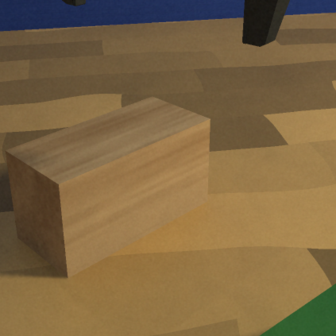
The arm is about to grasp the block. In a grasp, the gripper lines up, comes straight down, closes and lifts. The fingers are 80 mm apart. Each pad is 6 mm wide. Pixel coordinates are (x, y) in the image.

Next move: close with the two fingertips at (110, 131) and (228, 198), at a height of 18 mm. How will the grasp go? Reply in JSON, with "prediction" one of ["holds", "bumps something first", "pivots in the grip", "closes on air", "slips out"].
{"prediction": "holds"}
